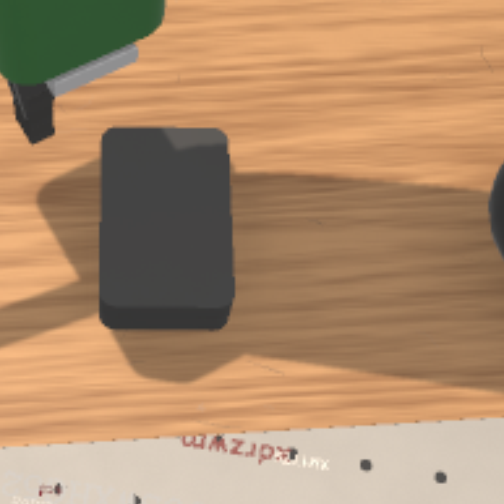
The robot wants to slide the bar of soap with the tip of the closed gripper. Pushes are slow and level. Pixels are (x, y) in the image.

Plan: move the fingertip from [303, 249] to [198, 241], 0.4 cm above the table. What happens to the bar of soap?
It slides along with almost no turn.
